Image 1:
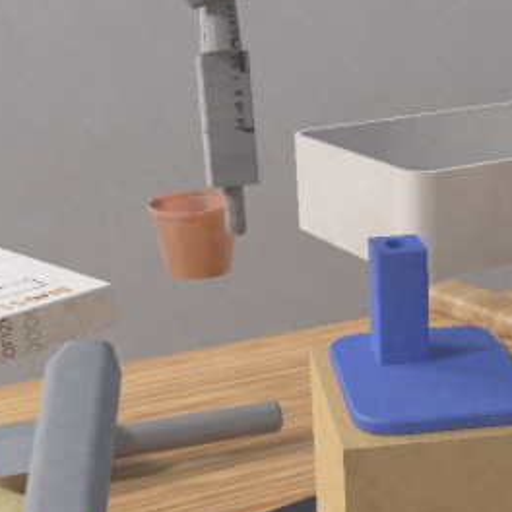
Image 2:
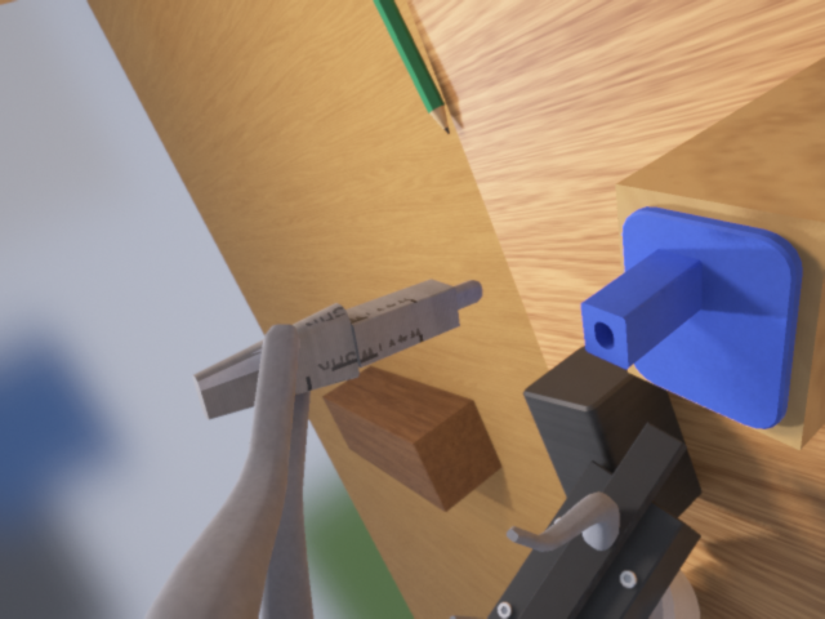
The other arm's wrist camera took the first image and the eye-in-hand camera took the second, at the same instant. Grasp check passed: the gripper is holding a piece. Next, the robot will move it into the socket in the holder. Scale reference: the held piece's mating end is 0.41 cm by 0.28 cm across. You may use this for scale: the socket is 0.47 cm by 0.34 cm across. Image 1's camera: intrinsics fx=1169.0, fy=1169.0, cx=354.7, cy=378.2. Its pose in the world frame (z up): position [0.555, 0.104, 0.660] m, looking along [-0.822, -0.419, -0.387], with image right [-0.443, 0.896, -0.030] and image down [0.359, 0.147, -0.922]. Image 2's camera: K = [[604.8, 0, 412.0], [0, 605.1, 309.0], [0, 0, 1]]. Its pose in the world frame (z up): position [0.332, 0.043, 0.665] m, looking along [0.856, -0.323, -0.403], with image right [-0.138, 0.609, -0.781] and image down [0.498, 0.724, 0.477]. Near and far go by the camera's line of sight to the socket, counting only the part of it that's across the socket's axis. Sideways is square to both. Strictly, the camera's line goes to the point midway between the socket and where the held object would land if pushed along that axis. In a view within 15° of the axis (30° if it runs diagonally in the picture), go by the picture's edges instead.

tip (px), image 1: x=236, y=234
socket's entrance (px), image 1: x=397, y=243
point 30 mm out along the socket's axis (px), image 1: x=393, y=33
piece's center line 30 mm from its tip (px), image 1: x=218, y=19
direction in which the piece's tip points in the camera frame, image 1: [0.06, 0.98, 0.21]
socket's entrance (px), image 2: x=604, y=335
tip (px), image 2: x=478, y=289
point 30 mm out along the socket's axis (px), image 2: x=442, y=458
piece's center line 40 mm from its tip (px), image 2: x=252, y=377
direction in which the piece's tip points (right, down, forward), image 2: [0.81, -0.31, 0.49]
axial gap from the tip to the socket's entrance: 2.7 mm
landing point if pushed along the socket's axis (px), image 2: x=490, y=281
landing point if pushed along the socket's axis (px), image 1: x=238, y=252
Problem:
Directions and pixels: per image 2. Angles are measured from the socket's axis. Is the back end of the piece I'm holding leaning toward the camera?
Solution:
Yes.
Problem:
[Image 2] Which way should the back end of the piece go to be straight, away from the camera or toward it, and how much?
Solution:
Away from the camera, 6.9 degrees.
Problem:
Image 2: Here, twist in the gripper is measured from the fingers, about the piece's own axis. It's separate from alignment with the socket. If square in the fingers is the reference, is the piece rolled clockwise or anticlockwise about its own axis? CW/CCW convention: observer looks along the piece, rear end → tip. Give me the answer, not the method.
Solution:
anticlockwise
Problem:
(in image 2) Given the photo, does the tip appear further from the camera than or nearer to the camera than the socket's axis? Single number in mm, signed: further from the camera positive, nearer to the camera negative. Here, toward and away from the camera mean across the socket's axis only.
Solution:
16.5
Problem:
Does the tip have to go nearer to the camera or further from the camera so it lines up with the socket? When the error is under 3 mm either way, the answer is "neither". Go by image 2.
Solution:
nearer
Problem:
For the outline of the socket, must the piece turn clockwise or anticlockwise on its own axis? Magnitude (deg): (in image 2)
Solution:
clockwise, 5.0°
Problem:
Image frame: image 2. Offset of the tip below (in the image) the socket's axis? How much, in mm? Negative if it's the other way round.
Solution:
-16.6
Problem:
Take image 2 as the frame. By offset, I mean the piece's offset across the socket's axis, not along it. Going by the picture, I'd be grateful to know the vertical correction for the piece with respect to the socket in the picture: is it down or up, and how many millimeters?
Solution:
Down, 16.6 mm
